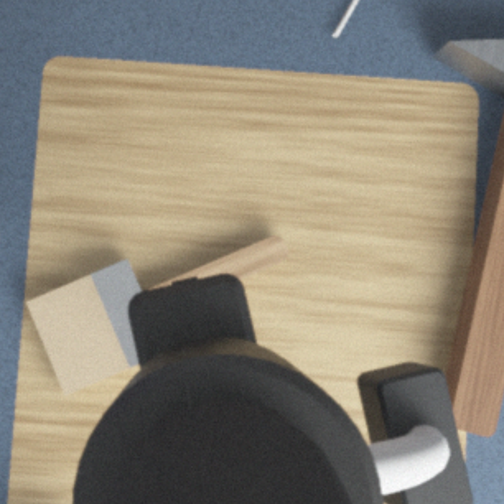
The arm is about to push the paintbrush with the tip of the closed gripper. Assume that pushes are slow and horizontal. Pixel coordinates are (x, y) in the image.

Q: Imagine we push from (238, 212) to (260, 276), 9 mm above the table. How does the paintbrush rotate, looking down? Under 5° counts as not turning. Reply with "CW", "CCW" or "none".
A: CW
